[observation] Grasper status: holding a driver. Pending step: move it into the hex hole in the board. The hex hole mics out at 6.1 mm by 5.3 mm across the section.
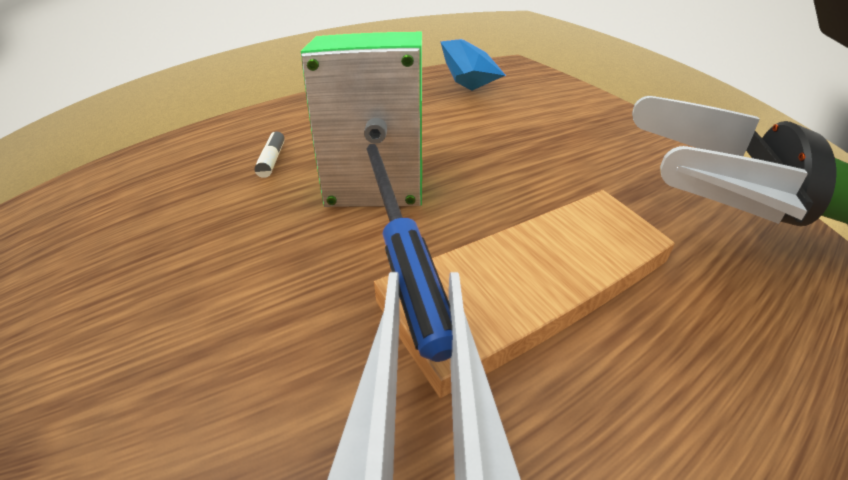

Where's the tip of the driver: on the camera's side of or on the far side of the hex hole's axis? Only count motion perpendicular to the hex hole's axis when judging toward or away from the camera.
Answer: far side
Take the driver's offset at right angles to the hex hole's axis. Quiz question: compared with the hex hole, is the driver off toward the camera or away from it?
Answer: Away from it
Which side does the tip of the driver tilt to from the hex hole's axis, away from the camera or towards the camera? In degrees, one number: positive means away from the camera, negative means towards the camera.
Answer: -3
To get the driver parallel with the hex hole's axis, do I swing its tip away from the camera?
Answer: yes
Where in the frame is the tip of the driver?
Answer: x=371, y=147
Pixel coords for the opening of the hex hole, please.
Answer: x=374, y=134
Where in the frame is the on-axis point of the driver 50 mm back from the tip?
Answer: x=395, y=218
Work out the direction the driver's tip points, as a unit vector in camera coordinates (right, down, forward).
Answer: [-0.28, -0.71, 0.64]
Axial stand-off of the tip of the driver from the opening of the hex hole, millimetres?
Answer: 8.0 mm
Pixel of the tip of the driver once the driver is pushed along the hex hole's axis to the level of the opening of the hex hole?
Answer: x=373, y=140
